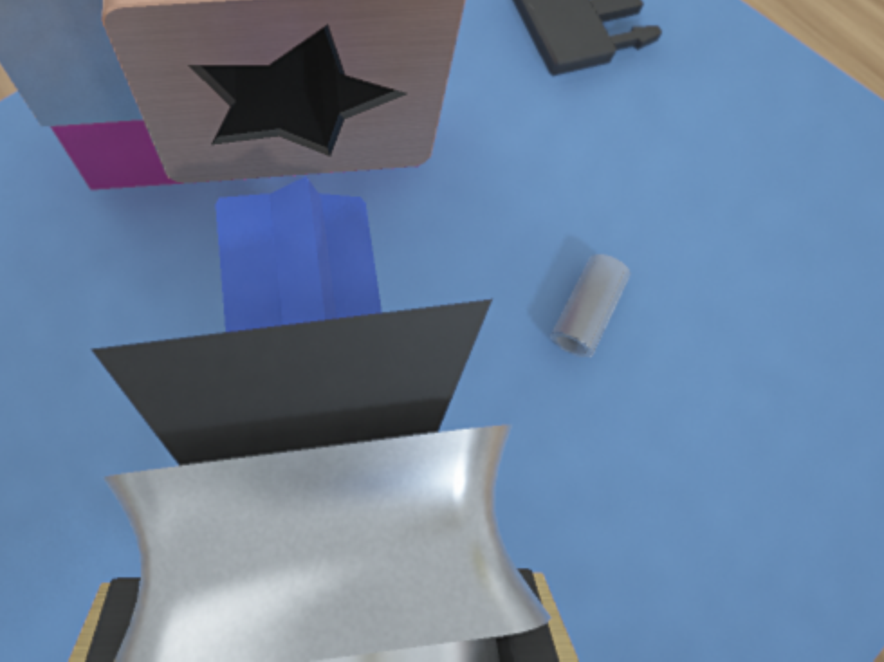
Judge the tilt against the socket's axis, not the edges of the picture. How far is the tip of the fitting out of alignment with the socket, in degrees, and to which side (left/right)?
3 degrees, left
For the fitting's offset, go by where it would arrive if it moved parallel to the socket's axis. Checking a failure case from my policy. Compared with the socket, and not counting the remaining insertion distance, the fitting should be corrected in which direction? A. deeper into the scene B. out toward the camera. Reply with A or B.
B
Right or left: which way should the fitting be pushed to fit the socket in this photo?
It should be pushed to the right.
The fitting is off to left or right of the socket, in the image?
Left
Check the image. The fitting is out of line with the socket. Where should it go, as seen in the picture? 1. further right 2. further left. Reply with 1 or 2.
1
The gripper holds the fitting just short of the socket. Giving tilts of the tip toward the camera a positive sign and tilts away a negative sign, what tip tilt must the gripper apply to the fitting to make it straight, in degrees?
-7°
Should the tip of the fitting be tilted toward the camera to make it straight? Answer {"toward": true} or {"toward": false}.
{"toward": false}
